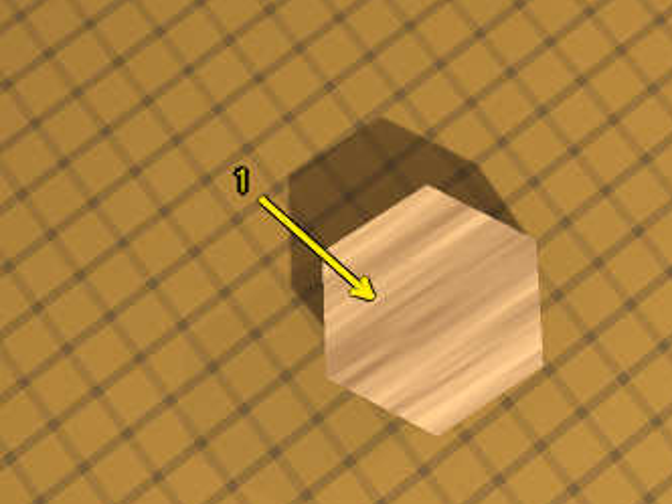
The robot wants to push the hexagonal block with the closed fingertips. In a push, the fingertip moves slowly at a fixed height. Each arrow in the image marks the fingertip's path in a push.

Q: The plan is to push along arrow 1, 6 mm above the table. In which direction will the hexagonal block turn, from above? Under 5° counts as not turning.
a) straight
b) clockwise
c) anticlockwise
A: c
